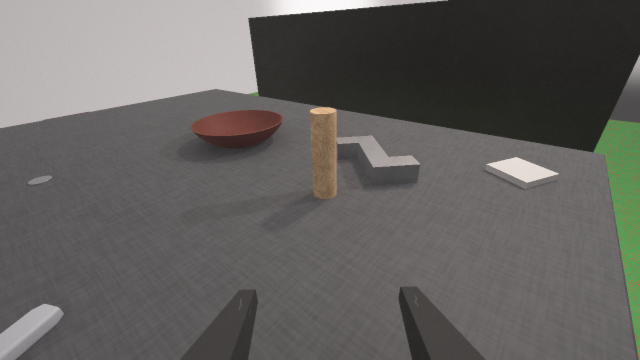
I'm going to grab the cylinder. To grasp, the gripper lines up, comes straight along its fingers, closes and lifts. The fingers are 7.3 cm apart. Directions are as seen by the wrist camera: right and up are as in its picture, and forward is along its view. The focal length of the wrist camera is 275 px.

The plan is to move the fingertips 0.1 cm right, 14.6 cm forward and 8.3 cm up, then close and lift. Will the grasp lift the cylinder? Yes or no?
No
